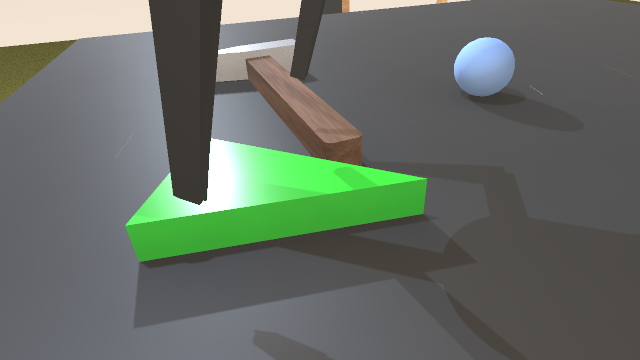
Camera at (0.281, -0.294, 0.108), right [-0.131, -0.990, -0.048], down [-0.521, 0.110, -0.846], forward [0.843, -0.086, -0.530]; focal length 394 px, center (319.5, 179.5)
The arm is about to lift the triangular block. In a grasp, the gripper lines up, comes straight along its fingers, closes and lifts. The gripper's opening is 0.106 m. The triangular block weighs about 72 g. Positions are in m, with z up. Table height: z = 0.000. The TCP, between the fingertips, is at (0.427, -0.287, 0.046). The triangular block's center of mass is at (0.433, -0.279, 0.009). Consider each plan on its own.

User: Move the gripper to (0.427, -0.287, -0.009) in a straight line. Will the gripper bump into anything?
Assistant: Yes

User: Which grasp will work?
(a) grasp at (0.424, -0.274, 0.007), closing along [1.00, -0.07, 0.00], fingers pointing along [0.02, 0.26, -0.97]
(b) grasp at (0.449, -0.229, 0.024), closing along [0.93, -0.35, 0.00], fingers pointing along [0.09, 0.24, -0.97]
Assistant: (a)

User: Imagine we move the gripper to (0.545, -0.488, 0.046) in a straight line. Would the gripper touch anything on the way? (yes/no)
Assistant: no

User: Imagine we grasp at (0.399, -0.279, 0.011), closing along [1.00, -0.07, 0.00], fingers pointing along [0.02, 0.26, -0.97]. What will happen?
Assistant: A finger hits the triangular block on the way in.

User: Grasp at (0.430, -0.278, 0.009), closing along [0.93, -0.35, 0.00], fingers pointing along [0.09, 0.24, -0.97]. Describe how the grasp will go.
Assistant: It's held firmly, and lifts cleanly.

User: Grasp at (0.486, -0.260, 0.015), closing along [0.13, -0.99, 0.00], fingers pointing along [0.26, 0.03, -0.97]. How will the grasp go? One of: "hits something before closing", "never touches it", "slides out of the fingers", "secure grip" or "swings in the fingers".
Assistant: hits something before closing

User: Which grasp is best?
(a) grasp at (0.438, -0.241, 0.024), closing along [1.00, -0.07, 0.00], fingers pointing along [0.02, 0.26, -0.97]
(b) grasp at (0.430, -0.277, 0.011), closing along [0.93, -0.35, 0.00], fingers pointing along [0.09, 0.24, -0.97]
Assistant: (b)

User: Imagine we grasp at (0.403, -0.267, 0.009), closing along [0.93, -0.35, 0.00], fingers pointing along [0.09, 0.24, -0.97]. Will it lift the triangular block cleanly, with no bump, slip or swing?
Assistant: No.
